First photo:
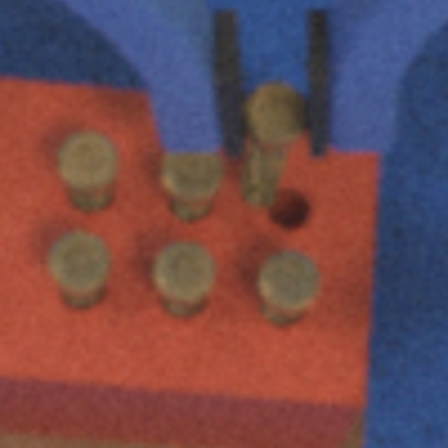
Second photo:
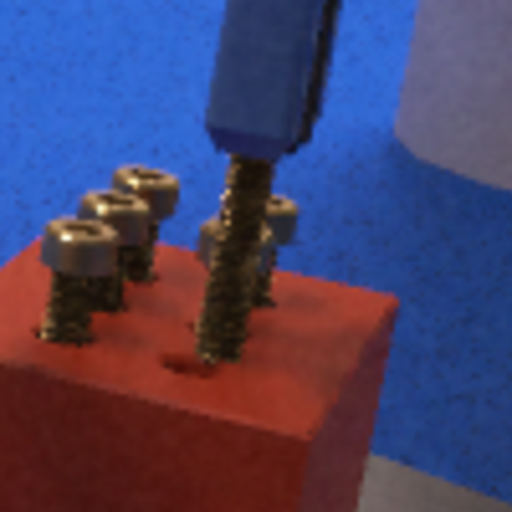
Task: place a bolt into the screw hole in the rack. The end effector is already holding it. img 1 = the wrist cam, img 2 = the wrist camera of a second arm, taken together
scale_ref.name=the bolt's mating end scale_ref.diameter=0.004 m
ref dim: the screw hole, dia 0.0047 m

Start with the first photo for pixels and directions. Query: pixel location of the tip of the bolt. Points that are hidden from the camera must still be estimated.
(259,191)
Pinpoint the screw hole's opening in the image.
(289,207)
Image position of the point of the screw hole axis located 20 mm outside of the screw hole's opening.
(307,141)
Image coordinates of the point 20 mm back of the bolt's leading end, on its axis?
(274,123)
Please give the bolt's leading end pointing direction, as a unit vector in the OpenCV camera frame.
[-0.10, 0.17, 0.98]
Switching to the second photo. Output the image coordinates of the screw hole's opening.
(191,365)
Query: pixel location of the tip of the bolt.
(217,356)
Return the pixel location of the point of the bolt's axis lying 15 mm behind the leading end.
(249,182)
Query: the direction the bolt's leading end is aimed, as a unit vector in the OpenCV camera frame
[-0.11, 0.95, 0.28]
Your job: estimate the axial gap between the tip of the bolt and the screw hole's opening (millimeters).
0.2 mm
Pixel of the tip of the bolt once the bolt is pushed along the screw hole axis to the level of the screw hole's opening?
(217,358)
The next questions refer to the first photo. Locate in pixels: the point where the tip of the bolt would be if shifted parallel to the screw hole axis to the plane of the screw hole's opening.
(258,192)
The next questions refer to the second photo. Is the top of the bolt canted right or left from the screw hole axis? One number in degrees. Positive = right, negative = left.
0
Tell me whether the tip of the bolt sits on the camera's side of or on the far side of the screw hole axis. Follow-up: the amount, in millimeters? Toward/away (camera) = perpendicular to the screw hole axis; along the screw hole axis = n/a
Far side, 3.1 mm
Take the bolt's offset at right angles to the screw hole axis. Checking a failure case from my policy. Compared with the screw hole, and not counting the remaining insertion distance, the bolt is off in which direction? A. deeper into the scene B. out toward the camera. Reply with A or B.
A
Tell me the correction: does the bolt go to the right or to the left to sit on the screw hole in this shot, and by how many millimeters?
To the left, 2.0 millimeters
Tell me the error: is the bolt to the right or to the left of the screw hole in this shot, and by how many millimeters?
To the right, 2.0 millimeters
